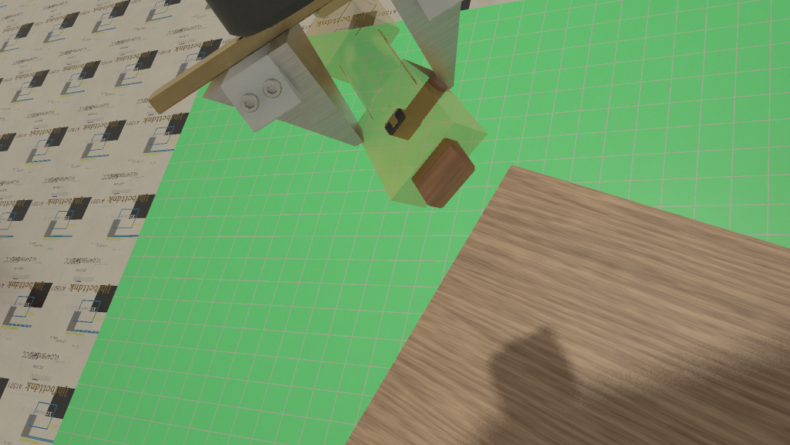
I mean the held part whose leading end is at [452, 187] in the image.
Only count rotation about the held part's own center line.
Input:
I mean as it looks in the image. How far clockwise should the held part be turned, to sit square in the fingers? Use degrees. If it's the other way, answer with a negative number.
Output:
+25

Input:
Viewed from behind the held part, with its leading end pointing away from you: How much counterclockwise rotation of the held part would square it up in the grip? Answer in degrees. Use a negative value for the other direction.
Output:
+25

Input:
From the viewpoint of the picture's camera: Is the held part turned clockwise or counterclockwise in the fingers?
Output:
counterclockwise

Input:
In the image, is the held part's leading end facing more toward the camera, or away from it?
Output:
toward
